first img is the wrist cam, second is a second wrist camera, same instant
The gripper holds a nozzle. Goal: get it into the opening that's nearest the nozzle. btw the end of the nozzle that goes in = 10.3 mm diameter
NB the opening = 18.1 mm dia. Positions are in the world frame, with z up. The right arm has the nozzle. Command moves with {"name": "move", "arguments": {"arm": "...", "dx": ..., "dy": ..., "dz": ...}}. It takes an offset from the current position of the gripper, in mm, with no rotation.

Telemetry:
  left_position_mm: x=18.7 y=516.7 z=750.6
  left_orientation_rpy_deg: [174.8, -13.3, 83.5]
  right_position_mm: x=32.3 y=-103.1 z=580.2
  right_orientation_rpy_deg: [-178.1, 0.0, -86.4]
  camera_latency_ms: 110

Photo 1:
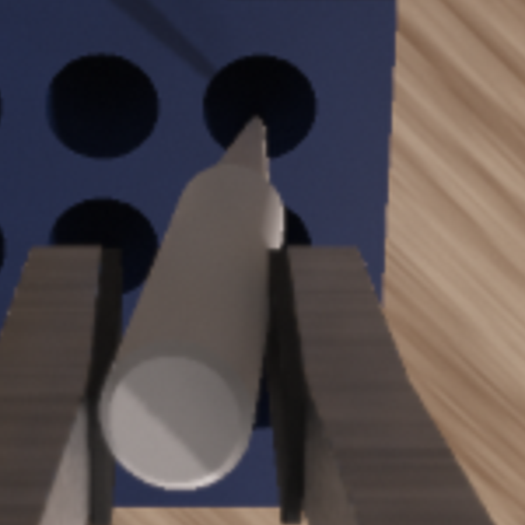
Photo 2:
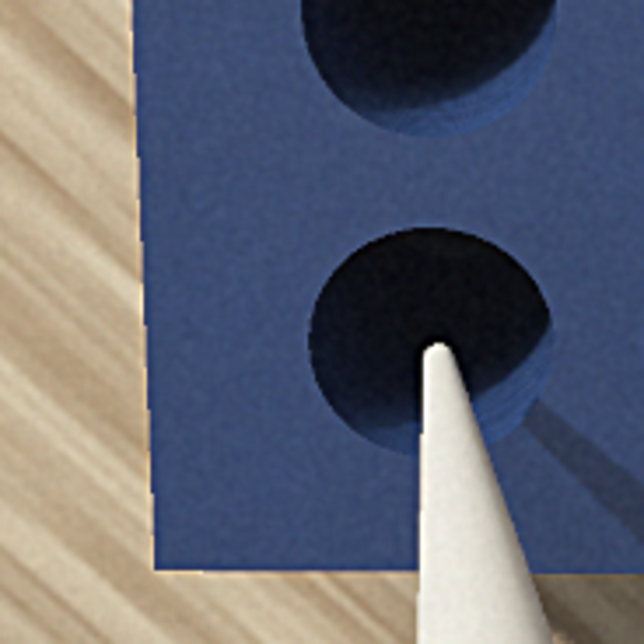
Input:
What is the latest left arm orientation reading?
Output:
[174.8, -13.3, 83.5]
